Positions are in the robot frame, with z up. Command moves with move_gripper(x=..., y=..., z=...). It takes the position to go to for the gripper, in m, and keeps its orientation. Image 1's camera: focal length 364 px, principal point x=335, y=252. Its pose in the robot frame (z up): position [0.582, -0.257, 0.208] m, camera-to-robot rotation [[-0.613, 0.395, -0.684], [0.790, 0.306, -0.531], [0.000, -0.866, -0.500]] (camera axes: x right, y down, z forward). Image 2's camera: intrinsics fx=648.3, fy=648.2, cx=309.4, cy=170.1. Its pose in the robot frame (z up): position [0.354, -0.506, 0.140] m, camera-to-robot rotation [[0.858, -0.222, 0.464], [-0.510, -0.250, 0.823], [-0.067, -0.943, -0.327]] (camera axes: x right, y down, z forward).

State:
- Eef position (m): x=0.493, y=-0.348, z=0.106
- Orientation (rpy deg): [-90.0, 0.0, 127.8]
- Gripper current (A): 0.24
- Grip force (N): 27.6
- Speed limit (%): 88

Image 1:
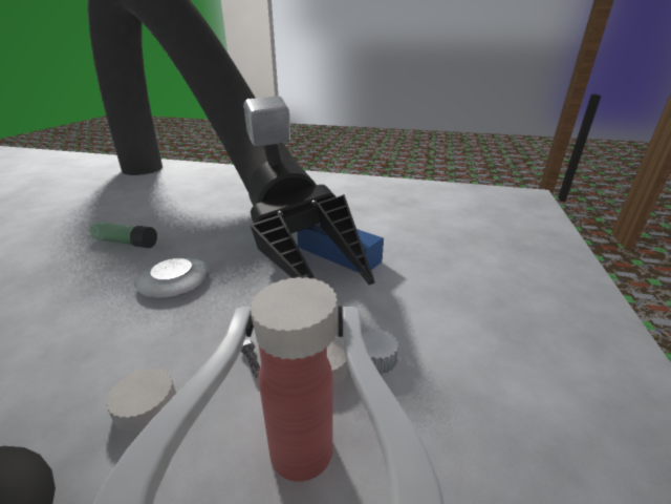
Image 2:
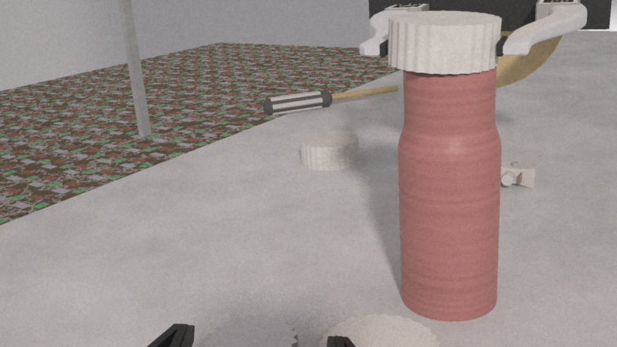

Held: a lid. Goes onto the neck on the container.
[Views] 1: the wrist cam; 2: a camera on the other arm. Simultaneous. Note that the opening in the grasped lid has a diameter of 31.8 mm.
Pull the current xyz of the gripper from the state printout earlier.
x=0.493, y=-0.348, z=0.106
